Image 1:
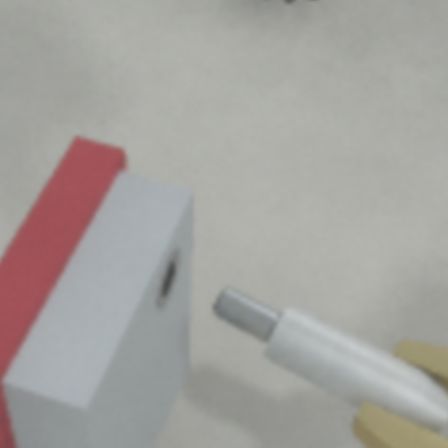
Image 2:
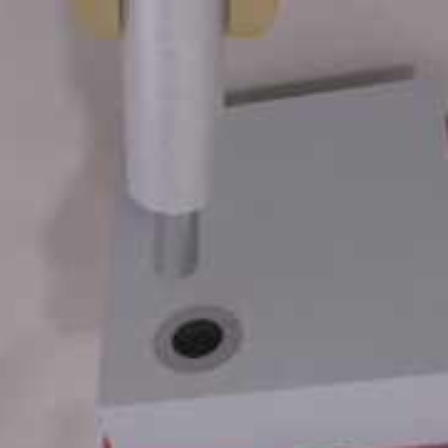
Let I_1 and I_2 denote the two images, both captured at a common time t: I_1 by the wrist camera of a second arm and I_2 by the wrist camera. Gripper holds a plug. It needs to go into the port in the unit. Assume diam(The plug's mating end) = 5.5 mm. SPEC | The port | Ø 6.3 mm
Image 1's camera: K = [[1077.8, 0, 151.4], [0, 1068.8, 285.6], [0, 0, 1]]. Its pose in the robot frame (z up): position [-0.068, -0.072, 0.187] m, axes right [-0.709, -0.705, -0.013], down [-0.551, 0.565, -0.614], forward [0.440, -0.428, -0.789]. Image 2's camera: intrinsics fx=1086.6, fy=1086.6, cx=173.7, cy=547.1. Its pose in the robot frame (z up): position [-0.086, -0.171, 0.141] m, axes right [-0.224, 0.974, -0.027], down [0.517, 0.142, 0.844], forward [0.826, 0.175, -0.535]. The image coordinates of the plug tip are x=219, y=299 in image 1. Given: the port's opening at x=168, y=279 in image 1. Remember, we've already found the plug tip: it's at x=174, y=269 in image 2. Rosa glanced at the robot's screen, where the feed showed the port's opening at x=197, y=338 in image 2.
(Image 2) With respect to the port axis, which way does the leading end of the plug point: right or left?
Left
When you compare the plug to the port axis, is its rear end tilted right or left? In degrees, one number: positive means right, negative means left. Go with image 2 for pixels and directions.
11
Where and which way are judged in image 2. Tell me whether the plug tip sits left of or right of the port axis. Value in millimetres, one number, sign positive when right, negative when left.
-0.7
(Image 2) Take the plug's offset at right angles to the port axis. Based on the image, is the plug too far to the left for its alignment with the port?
Yes
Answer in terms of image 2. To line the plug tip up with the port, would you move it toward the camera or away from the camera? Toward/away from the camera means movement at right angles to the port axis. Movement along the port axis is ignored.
Toward
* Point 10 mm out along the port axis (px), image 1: x=227, y=296
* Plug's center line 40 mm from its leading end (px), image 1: x=446, y=419
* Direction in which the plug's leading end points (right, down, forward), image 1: [-0.85, -0.46, 0.27]
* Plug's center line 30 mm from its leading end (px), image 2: x=174, y=5
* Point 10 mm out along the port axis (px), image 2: x=182, y=276
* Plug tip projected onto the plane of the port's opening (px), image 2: x=186, y=320
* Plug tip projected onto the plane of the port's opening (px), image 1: x=171, y=285
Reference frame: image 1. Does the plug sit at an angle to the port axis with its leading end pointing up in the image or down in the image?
Up
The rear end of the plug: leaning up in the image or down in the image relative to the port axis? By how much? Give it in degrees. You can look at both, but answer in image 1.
Down, 11 degrees
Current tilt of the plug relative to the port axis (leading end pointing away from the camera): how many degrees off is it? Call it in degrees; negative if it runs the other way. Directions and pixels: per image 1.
2
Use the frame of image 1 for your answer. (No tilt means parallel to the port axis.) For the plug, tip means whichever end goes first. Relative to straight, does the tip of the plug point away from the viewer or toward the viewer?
away
